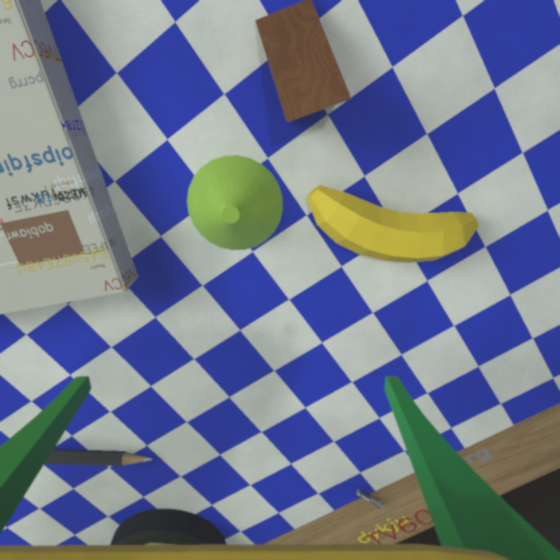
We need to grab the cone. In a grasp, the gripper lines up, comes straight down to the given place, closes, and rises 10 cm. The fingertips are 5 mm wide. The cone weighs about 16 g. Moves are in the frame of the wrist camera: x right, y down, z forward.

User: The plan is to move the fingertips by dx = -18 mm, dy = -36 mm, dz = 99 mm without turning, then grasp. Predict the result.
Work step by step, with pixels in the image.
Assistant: Open fingertips: (148, 261) and (298, 262)
Their height above the table: 17 mm
Way in: clear.
Between the pads: nothing. They close 15 mm to the side of it.
Answer: The fingers miss it, and close on air.
